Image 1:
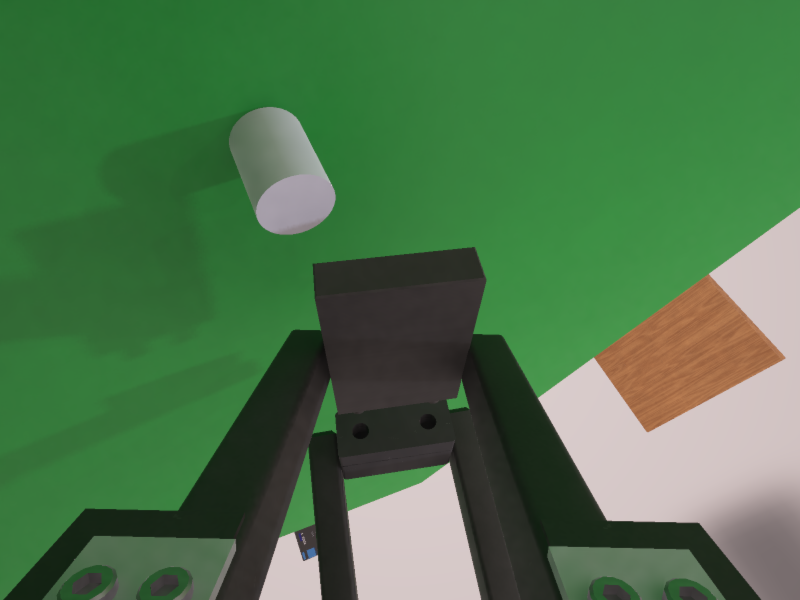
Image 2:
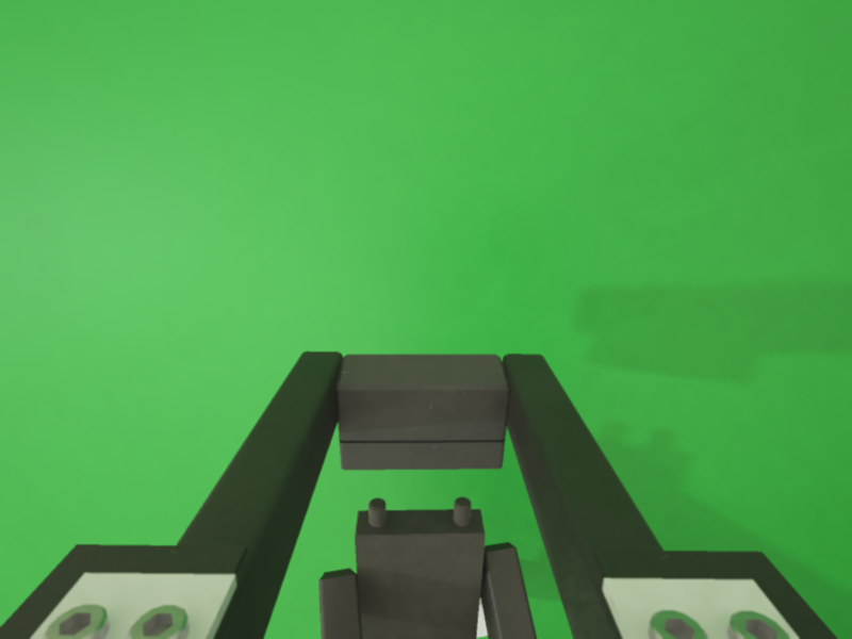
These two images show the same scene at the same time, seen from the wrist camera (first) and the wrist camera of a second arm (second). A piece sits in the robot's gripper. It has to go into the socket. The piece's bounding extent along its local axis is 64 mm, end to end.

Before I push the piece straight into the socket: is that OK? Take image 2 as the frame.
Yes. It's lined up and straight, so push it straight in.

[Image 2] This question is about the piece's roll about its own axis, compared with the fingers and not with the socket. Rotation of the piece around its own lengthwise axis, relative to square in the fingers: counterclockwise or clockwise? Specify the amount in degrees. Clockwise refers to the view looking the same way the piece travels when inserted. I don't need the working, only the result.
counterclockwise, 10°
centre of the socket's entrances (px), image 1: (394, 426)
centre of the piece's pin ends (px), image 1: (395, 402)
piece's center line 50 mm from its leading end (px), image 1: (397, 309)
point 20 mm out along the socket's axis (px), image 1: (395, 400)
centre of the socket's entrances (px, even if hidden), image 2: (421, 448)
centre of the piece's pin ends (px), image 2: (420, 502)
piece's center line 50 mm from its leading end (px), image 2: (418, 622)
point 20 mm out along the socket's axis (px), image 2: (420, 505)
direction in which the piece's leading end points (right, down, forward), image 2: [0.01, -0.91, -0.41]
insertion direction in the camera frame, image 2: [0.02, -0.91, -0.41]
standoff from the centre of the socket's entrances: 18.7 mm
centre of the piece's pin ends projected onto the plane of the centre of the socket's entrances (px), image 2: (421, 448)
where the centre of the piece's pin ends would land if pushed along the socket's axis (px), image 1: (394, 426)
